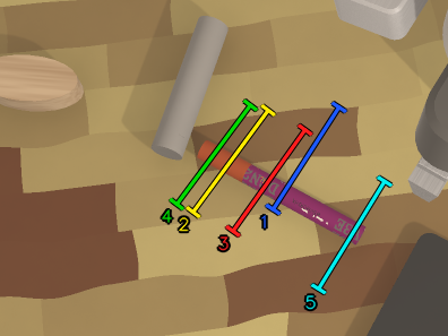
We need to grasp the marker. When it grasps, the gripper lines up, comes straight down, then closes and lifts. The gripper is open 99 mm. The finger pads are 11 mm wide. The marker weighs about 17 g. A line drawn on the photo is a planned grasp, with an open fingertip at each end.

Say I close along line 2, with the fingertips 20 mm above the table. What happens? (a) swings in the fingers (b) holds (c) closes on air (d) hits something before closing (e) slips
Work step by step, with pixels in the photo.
Open fingertips: (193, 212) and (268, 110)
Way in: clear.
Between the pads: nothing. They close 4 mm short of it.
Answer: c
